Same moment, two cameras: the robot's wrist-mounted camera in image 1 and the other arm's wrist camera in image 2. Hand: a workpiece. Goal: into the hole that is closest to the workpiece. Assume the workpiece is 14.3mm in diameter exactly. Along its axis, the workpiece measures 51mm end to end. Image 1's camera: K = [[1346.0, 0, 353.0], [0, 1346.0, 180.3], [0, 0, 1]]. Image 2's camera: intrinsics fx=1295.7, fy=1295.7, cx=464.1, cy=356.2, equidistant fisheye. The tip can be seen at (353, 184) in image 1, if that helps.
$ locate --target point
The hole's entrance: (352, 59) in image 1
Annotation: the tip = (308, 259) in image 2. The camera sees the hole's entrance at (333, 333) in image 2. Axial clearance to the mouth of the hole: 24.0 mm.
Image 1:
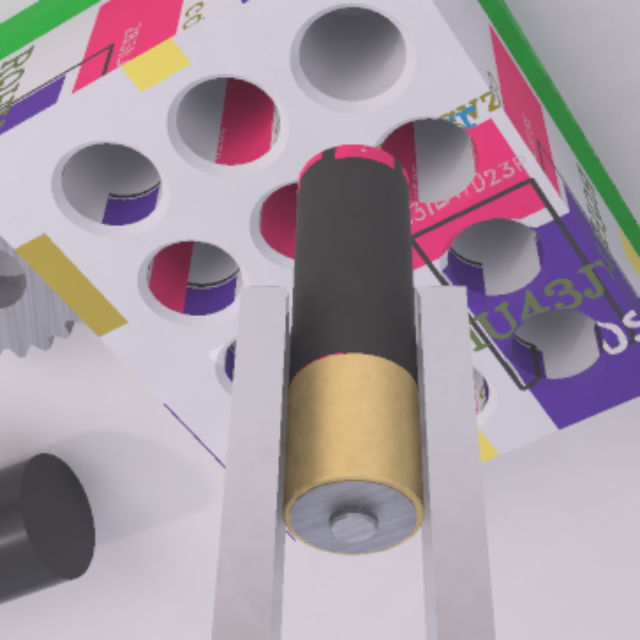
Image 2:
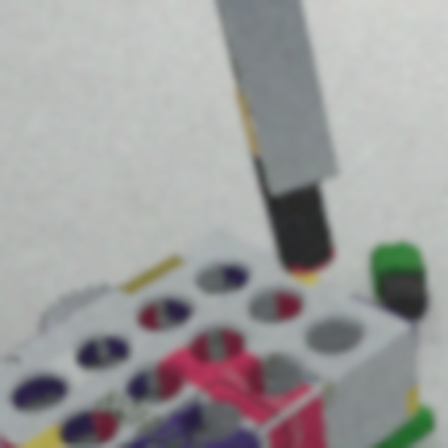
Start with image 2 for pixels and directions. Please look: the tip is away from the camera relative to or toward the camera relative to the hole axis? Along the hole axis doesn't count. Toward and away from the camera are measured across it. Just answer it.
toward
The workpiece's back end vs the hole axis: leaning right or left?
left
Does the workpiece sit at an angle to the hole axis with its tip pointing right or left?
right
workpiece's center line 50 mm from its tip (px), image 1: (353, 518)
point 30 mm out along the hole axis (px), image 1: (353, 181)
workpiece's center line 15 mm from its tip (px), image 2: (295, 209)
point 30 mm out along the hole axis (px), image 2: (324, 235)
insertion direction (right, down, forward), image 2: [0.01, 0.79, 0.61]
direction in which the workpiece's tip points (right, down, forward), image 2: [0.13, 0.76, 0.64]
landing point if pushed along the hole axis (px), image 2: (315, 337)
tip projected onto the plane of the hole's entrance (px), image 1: (353, 88)
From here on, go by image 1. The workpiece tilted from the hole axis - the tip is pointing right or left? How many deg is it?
0°
